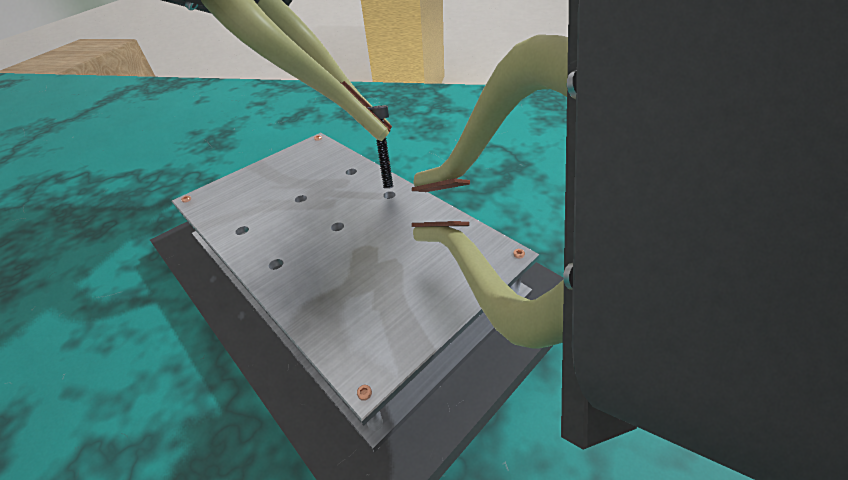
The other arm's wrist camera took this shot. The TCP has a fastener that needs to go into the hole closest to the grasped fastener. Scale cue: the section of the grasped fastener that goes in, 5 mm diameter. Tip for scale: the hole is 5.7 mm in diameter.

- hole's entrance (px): (389, 195)
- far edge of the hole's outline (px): (388, 191)

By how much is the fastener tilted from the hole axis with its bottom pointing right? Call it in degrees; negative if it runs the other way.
0
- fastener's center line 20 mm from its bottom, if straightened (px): (382, 148)

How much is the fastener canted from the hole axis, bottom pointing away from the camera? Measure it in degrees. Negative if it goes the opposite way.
-20

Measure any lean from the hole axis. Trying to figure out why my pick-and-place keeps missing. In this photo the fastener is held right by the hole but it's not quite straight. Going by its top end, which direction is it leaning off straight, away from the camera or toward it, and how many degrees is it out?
Away from the camera, 20°
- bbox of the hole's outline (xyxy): [383, 191, 395, 198]
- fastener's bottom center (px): (388, 187)
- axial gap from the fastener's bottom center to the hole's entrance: 4.3 mm
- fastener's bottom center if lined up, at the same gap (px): (388, 187)
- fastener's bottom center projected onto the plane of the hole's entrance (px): (389, 194)
